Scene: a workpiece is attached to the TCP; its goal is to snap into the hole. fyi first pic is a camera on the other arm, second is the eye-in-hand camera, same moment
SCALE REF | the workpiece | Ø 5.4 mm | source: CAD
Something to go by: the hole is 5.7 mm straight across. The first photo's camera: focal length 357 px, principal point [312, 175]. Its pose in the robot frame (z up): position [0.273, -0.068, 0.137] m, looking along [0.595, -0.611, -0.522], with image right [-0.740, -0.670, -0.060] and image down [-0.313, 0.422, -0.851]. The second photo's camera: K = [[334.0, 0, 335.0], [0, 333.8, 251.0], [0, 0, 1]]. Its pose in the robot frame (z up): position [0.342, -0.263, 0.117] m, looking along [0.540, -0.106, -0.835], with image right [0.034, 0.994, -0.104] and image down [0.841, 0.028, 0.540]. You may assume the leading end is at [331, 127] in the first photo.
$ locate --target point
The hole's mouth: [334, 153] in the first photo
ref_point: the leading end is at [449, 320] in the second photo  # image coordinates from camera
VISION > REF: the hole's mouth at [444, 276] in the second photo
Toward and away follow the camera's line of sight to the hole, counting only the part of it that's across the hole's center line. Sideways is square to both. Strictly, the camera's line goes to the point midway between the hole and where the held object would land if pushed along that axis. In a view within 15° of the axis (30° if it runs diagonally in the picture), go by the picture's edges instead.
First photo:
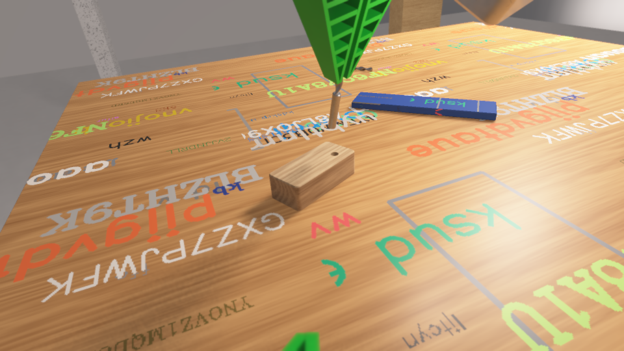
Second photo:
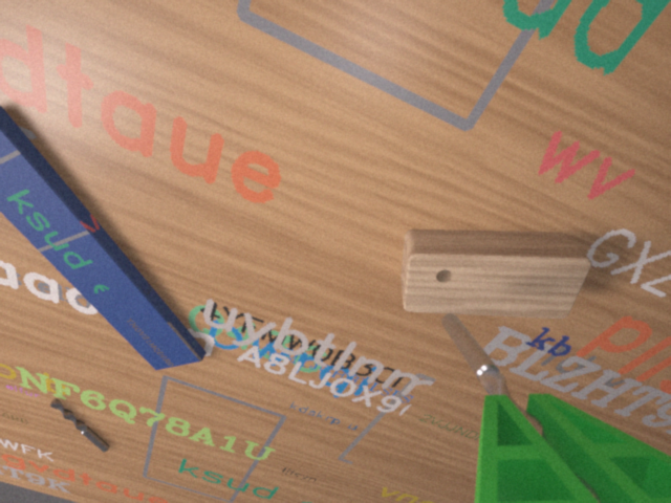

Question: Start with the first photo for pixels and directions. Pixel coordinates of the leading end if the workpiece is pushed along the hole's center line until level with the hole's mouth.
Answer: [332, 152]
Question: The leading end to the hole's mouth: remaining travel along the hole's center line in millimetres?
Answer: 19.2 mm
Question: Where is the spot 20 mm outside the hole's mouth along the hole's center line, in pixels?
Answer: [333, 127]
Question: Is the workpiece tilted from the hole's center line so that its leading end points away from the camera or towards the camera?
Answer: Away
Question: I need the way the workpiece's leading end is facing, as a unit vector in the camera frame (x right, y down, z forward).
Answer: [-0.07, 0.67, 0.74]
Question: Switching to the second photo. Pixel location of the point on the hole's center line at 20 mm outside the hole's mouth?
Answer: [455, 315]
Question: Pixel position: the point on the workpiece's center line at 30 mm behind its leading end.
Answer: [494, 382]
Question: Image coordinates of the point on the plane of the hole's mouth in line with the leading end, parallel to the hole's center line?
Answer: [439, 282]
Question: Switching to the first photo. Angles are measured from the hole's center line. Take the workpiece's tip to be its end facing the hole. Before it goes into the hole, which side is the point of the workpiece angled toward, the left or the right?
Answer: It's angled toward the left.
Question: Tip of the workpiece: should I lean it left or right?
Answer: Right.
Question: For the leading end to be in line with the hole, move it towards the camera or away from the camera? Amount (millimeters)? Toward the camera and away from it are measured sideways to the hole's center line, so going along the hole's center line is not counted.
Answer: Towards, 2.7 mm
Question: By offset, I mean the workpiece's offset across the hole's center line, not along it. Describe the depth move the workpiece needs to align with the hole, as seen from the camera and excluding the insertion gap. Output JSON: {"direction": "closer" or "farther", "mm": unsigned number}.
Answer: {"direction": "closer", "mm": 2.7}
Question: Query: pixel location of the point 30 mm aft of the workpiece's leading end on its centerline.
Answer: [337, 89]
